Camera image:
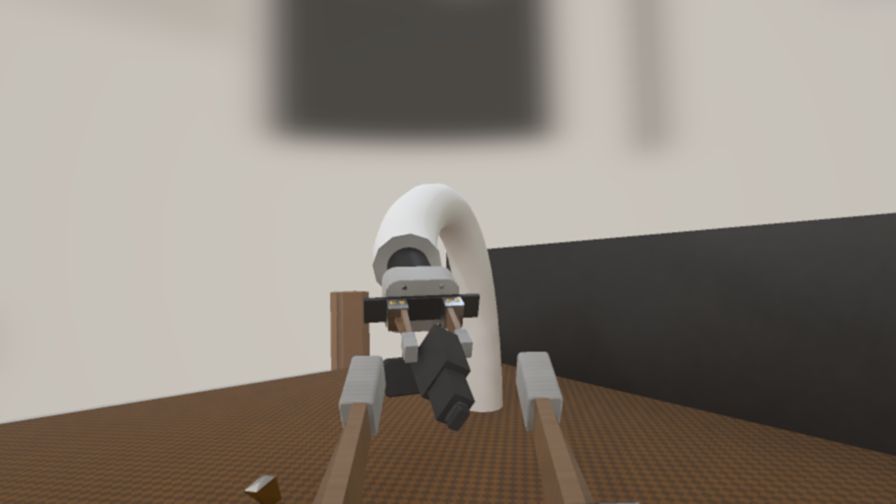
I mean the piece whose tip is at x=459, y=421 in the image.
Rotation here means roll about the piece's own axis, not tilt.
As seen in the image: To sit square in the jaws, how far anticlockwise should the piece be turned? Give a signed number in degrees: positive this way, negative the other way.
+29.9
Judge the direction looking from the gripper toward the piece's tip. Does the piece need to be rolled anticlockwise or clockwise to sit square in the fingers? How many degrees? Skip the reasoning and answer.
29.9 degrees clockwise
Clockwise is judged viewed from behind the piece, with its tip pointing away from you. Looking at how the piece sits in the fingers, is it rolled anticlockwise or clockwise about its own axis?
anticlockwise
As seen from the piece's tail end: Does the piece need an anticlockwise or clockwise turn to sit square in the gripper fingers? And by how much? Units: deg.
29.9 degrees clockwise
